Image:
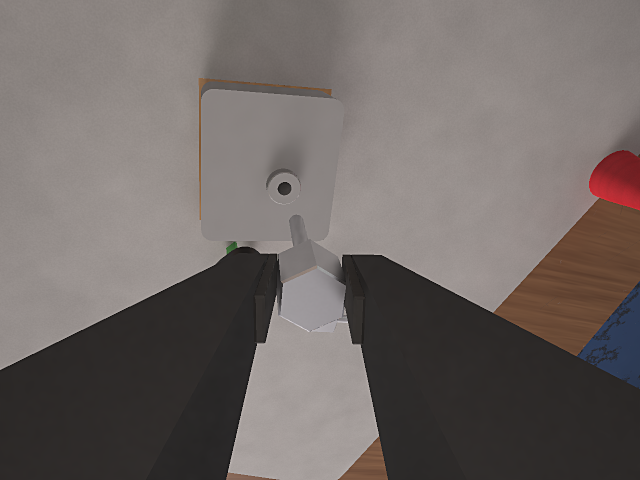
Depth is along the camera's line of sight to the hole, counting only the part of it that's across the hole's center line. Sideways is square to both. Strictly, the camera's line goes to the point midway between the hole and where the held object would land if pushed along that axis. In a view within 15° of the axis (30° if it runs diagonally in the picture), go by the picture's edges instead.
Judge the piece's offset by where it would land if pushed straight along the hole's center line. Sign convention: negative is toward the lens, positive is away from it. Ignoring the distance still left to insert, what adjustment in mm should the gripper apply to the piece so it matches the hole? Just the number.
3.6
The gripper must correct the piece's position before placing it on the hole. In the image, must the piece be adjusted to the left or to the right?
To the right
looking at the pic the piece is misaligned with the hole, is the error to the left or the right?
to the left
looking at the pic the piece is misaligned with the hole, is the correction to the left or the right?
to the right
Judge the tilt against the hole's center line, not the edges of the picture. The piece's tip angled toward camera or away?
away
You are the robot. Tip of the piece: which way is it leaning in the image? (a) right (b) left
a
